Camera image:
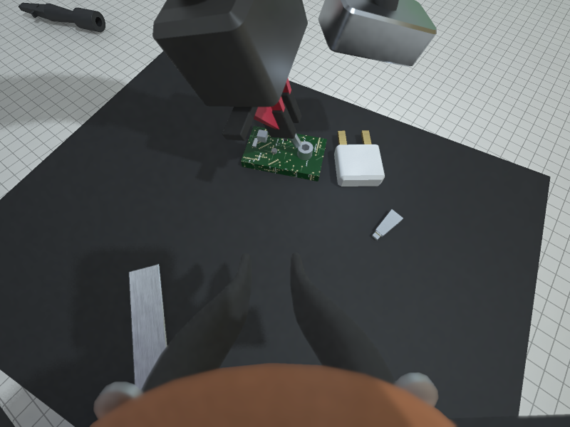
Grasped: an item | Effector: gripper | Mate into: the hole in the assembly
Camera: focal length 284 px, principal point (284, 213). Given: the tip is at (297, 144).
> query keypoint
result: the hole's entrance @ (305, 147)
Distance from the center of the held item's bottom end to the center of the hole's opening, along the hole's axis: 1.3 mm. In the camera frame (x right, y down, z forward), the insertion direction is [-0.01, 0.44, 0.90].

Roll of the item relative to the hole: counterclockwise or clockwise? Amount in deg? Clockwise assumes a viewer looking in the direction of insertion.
Unclear from this view: somewhere between 11 deg clockwise and 25 deg counterclockwise. A closer look or another angle would help.
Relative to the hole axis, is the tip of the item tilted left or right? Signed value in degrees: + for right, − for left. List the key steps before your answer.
Tip at (297, 144)
10 mm back along its center line: (293, 137)
If it were straight, that would be at (298, 136)
The difference has a component of 5.1 px left
At about 1.22 px/mm, that's 5.1 / 1.22 = 4.2 mm
Its rear end leans asin(4.2 / 10) = 25° that way, so its tip points right
Answer: 25
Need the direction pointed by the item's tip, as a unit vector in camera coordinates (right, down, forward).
[0.41, 0.40, 0.82]
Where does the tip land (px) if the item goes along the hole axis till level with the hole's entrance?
(297, 145)
